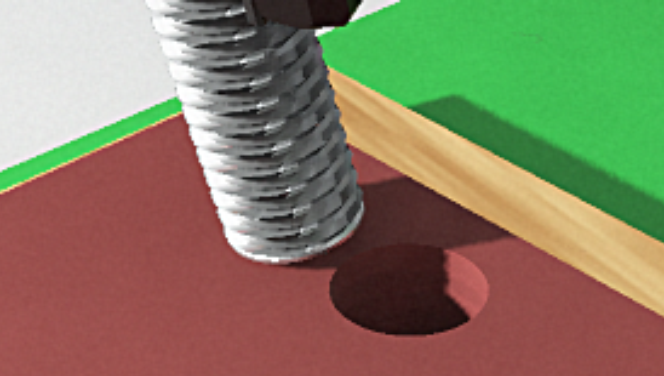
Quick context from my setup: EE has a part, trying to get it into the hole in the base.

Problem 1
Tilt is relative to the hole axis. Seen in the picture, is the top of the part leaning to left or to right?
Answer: left
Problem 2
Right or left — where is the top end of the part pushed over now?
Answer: It is pushed over to the left.
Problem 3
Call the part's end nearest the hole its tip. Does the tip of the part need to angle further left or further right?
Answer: Further left
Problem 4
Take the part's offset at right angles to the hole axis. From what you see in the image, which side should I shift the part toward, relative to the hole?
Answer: The right
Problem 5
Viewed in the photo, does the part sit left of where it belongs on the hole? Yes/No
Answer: Yes
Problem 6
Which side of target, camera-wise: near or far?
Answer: Far.
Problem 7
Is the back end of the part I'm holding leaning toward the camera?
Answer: Yes.
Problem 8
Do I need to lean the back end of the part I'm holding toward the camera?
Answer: No.
